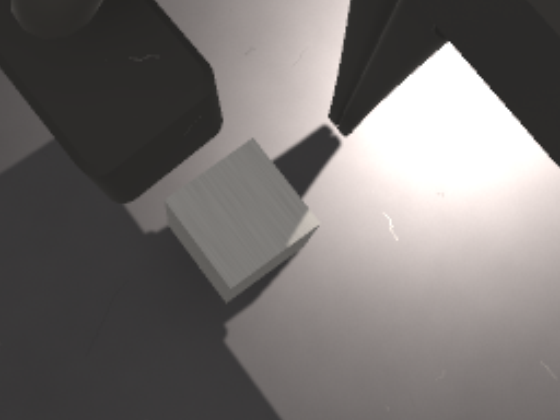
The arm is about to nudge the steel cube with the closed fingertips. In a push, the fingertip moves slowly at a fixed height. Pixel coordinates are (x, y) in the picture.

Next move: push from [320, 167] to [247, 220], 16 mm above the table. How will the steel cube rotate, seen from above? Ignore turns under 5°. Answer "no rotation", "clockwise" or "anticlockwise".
no rotation

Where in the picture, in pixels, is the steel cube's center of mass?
[238, 224]

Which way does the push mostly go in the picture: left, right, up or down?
left
